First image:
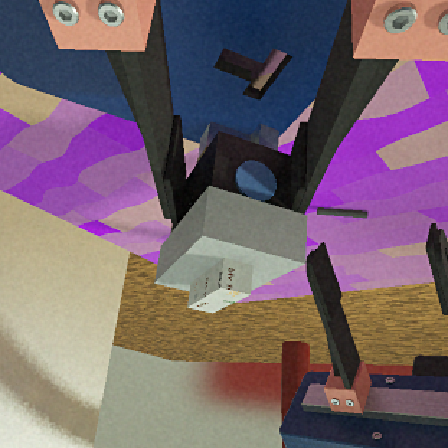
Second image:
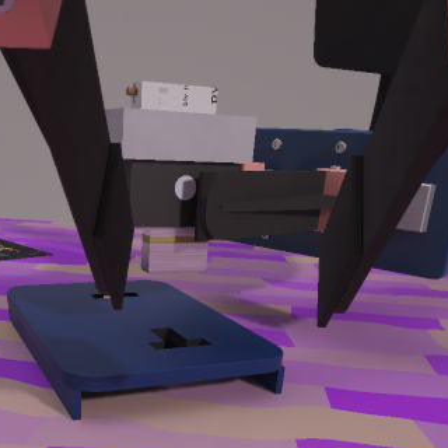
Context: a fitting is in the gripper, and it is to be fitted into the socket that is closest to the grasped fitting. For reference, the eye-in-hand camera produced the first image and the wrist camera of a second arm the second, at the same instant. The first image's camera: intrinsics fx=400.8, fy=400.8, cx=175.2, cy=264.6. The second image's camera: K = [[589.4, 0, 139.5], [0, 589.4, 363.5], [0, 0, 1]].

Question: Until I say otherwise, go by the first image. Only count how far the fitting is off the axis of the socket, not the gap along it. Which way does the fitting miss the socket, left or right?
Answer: left

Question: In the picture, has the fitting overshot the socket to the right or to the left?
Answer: It has overshot to the left.

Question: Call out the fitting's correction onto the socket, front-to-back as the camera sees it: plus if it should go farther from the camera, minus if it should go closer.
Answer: -4.6 mm

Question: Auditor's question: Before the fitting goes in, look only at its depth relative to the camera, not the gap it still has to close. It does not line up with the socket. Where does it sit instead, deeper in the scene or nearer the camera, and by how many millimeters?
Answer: Deeper in the scene, 4.6 mm

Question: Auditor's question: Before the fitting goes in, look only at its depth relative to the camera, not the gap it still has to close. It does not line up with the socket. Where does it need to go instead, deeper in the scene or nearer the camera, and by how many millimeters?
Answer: Nearer the camera, 4.6 mm
